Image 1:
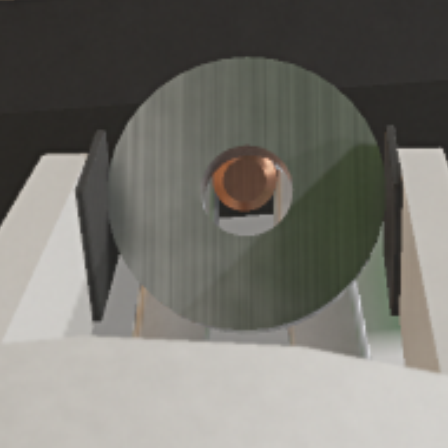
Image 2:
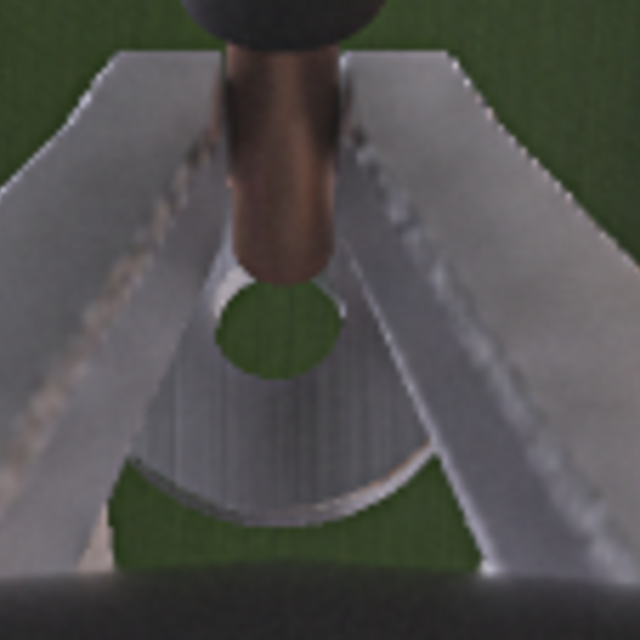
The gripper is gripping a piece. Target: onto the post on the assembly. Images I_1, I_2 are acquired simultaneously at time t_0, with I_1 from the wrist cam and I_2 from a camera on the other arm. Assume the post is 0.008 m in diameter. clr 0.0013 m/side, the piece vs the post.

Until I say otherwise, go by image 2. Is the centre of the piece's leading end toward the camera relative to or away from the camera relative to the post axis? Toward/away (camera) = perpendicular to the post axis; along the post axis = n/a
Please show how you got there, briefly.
Leading end at (276, 316), post at (283, 255)
Gap along the axis ≈ 5.8 mm
Pushed straight on, it lands at (276, 271)
Its miss has a component of 15.7 px toward the camera
Scale that way ≈ 9.97 px/mm
Offset = 15.7 / 9.97 = 1.6 mm
=> toward
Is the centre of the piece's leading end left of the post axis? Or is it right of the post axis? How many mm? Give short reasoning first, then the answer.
Leading end at (276, 316), post at (283, 255)
Gap along the axis ≈ 5.8 mm
Pushed straight on, it lands at (276, 271)
Its miss has a component of 7.0 px left
Scale that way ≈ 12.71 px/mm
Offset = 7.0 / 12.71 = 0.6 mm
=> left, 0.6 mm
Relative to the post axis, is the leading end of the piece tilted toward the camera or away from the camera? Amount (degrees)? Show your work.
Leading end at (276, 316)
10 mm back along its center line: (283, 353)
If it were straight, that would be at (276, 388)
The difference has a component of 31.1 px away from the camera
At about 9.7 px/mm, that's 31.1 / 9.7 = 3.2 mm
Its back end leans asin(3.2 / 10) = 19° that way, so its leading end points toward the camera
=> toward, 19°
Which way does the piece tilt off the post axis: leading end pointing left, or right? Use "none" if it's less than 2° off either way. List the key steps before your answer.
Leading end at (276, 316)
10 mm back along its center line: (283, 353)
If it were straight, that would be at (276, 388)
The difference has a component of 6.4 px right
At about 11.88 px/mm, that's 6.4 / 11.88 = 0.5 mm
Its back end leans asin(0.5 / 10) = 3° that way, so its leading end points left
=> left
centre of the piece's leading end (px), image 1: (249, 198)
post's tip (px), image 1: (244, 180)
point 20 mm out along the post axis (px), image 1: (243, 201)
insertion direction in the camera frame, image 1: [-0.07, -0.12, 0.99]
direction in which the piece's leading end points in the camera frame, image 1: [-0.01, 0.21, 0.98]
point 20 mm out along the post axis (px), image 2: (283, 402)
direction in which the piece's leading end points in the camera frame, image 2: [-0.05, -0.39, -0.92]
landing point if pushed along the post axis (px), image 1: (249, 193)
